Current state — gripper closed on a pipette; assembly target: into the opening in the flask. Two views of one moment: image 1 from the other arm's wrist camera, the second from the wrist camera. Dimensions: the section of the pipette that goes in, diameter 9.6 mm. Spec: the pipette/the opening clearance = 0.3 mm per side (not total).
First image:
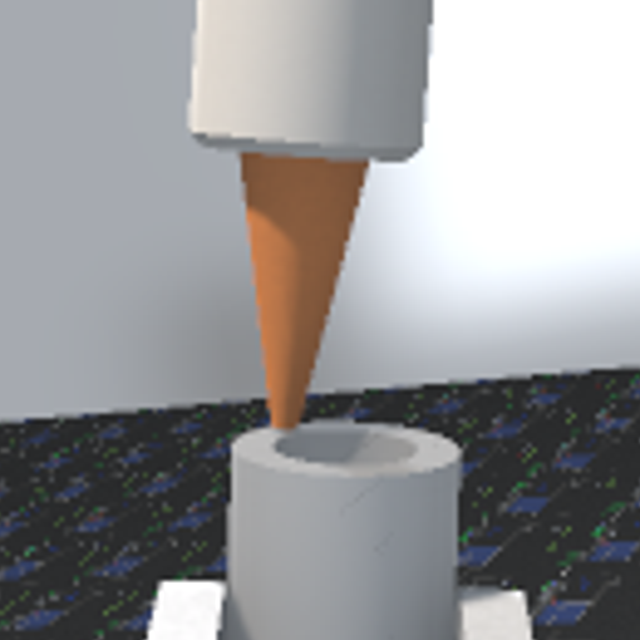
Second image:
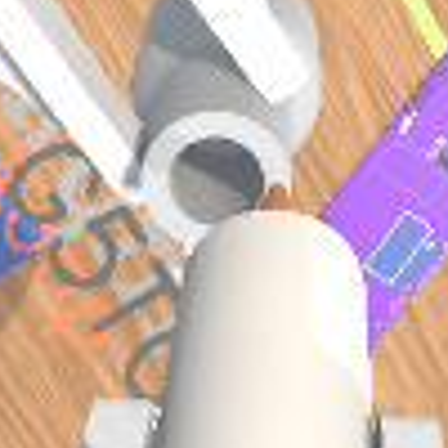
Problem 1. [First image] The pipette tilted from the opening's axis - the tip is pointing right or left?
left

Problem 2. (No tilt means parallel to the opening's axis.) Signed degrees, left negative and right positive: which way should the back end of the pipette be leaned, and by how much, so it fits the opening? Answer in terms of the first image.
-3°

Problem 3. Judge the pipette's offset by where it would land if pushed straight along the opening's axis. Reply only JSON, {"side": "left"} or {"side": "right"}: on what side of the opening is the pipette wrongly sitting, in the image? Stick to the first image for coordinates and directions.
{"side": "left"}

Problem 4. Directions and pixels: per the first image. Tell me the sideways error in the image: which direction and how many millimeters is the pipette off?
Left, 4.4 mm

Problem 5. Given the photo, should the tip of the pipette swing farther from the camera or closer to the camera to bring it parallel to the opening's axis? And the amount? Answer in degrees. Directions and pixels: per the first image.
farther, 1°

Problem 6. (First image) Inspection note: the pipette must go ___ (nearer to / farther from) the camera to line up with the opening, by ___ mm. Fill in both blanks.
Nearer to, 4.9 mm

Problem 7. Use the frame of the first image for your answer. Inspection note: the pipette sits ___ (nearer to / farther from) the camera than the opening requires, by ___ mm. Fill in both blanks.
Farther from, 4.9 mm

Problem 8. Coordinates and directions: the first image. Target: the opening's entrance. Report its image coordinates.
[346, 447]

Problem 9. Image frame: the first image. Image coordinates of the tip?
[284, 426]

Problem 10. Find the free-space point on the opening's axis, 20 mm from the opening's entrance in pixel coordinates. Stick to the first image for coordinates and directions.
[354, 159]

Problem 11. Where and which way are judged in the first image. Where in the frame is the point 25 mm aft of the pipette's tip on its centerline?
[310, 82]

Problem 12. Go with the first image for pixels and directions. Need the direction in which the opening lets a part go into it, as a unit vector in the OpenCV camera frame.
[-0.03, 1.00, 0.04]

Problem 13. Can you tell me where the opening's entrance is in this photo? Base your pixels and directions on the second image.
[216, 182]

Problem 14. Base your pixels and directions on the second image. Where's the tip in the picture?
[278, 192]

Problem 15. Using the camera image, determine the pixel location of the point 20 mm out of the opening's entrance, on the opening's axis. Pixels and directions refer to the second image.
[207, 267]

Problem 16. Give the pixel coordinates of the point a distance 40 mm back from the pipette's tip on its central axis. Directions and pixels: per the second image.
[265, 413]

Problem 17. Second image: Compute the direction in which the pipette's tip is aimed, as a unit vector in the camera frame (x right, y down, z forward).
[0.02, -0.30, 0.95]

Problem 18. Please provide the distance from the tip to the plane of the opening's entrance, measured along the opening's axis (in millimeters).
0.2 mm

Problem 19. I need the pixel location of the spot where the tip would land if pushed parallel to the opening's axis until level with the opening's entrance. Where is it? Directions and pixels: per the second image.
[278, 191]

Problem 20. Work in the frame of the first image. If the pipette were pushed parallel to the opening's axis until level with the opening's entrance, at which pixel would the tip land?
[284, 429]

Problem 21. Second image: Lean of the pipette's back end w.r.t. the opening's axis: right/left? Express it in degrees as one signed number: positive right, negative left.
-1
